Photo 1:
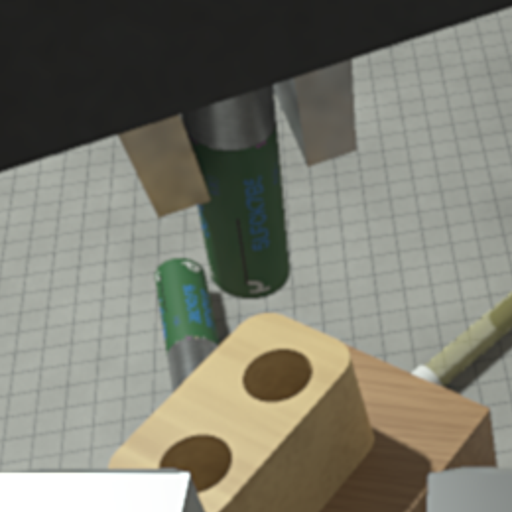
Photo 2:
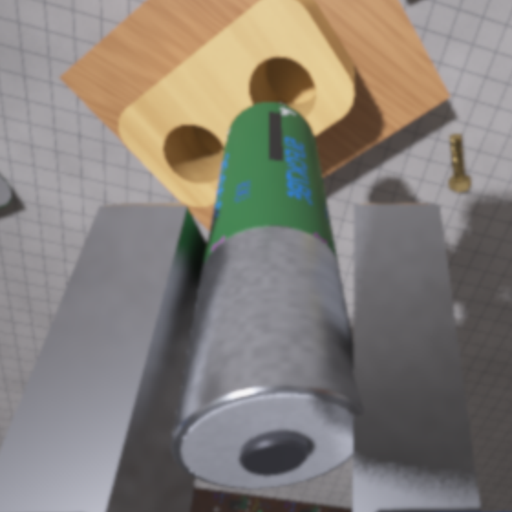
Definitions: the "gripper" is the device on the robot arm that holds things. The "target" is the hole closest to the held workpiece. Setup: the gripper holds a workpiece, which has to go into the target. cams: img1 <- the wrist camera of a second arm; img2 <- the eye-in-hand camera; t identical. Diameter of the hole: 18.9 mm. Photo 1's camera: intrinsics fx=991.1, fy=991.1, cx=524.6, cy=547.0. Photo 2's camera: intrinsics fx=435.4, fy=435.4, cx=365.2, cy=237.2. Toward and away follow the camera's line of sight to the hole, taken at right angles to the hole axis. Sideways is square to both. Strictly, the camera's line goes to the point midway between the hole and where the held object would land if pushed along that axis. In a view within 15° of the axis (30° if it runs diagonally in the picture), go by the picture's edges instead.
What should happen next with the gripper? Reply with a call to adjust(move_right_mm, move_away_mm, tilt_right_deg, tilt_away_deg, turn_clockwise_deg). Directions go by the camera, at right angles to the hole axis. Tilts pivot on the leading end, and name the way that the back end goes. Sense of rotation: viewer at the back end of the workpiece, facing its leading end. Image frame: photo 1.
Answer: adjust(-3.1, 2.4, -9, 7, 0)
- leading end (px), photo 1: [250, 270]
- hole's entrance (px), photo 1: [277, 375]
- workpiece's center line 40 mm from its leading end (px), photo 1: [230, 126]
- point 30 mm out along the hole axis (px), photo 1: [244, 291]
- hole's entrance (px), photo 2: [282, 92]
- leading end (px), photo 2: [272, 144]
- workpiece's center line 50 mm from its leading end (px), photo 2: [273, 325]
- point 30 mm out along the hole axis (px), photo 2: [262, 122]
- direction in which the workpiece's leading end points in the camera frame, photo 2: [-0.17, -0.61, 0.78]
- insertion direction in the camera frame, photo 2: [-0.02, -0.51, 0.86]
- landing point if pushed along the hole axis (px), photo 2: [293, 101]
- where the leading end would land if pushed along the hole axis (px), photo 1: [291, 377]
